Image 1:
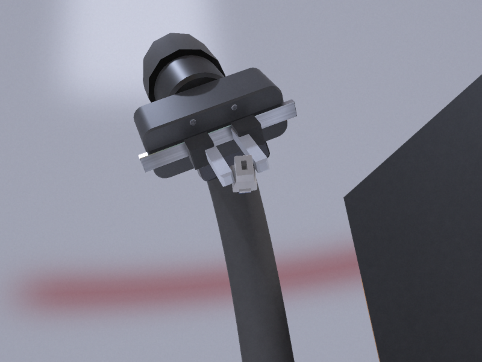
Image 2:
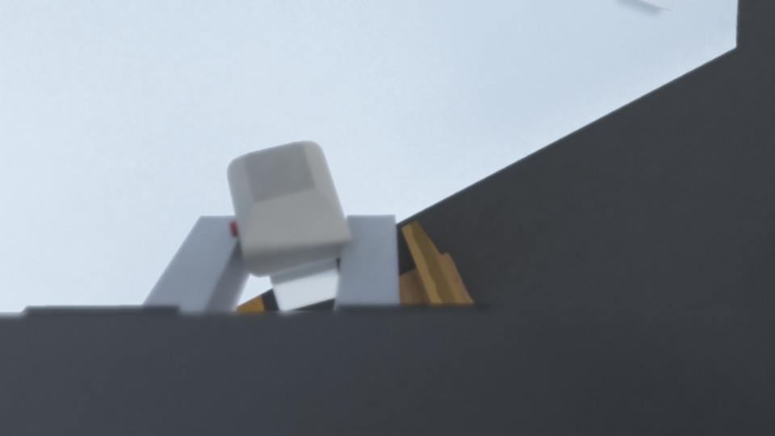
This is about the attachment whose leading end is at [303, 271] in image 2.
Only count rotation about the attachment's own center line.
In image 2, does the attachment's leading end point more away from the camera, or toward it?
away
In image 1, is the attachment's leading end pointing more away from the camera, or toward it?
toward
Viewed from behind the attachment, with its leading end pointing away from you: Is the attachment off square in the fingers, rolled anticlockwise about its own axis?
yes
